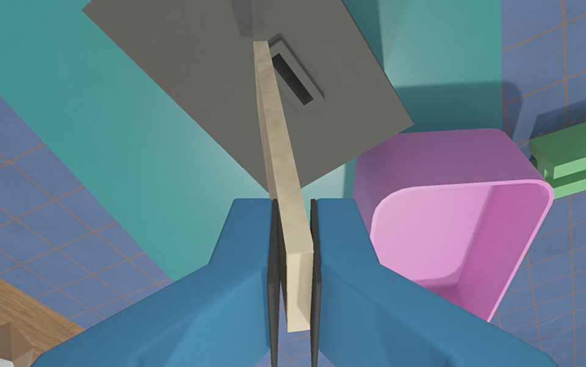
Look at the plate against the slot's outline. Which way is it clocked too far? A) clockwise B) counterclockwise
A
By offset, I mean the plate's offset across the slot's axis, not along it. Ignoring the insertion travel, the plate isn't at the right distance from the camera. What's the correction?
Move it farther from the camera.
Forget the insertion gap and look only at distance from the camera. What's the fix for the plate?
Move it away from the camera.
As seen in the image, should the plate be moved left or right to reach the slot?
Right
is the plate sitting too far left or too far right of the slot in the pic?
too far left
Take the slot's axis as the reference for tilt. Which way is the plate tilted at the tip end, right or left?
Left
